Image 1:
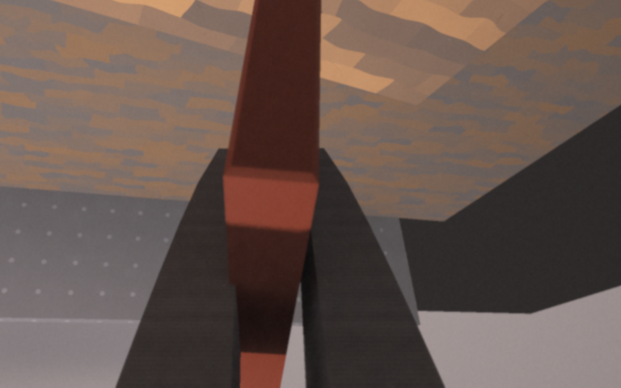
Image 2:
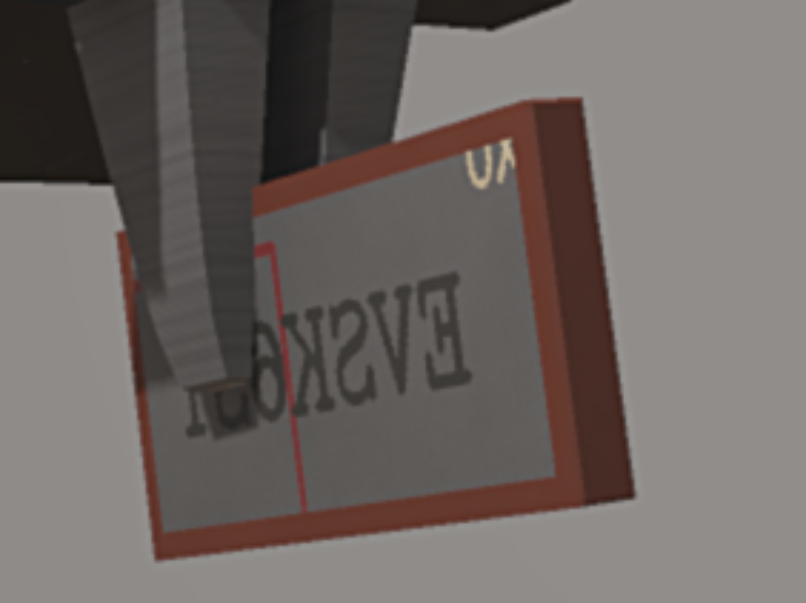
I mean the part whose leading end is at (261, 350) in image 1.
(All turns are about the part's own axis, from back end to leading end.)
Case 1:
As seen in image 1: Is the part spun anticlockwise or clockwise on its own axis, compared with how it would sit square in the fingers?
Clockwise
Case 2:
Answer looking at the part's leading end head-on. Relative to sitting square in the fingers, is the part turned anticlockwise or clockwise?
Anticlockwise
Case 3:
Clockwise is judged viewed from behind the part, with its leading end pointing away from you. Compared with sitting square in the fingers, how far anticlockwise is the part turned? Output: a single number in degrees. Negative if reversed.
-5
